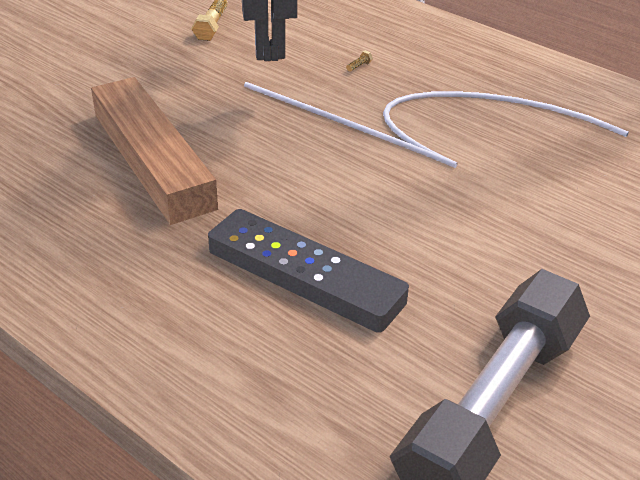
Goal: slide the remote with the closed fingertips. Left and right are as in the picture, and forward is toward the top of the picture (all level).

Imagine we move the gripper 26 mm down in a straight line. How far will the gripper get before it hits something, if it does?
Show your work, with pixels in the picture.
Path of the gripper's tip: (270, 57) to (271, 81)
Height above the table: 48 mm to 21 mm
Nothing is in the way.
Answer: All the way
